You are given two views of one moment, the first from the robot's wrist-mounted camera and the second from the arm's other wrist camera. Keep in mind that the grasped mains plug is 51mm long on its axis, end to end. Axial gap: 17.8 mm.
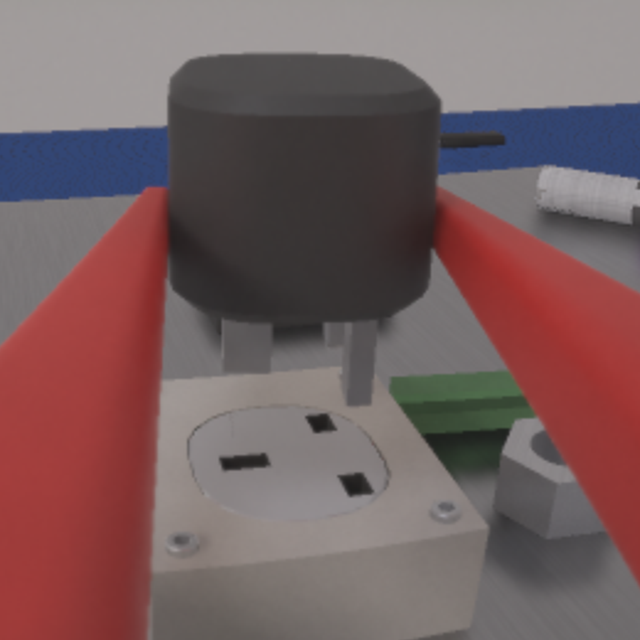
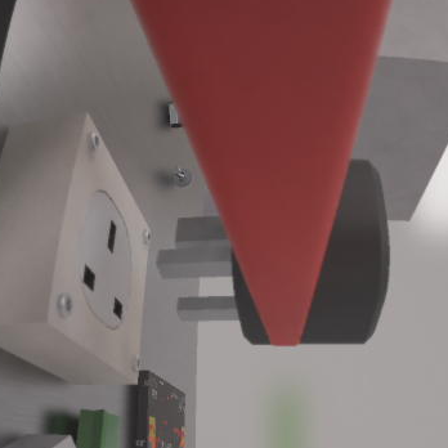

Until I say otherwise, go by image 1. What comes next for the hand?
Turn the grasped mains plug 9° counterclockwise, as seen from its back end. Then push it straight in.

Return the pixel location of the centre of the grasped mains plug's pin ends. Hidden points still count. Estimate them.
[290, 369]

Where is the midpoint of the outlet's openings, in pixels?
[286, 457]

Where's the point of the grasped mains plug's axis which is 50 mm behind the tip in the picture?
[299, 79]

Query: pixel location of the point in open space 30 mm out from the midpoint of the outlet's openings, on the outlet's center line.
[293, 304]

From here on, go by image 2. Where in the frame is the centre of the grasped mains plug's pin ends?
[173, 257]

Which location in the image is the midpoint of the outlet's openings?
[108, 261]

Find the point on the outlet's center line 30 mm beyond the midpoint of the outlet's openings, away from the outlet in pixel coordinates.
[219, 255]

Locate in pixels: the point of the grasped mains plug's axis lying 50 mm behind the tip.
[368, 253]

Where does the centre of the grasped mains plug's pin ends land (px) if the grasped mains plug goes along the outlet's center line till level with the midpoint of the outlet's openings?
[108, 261]

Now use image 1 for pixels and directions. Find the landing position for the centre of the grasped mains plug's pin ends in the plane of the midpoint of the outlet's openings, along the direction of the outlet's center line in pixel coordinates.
[285, 457]

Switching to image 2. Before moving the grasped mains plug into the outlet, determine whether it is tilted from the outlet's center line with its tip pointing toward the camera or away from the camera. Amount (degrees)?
0°

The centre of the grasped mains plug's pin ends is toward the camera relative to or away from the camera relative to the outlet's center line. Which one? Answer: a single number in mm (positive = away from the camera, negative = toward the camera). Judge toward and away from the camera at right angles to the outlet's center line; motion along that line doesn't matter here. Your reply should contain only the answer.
0.0

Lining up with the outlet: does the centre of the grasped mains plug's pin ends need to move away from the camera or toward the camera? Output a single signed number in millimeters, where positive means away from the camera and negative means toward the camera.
0.0
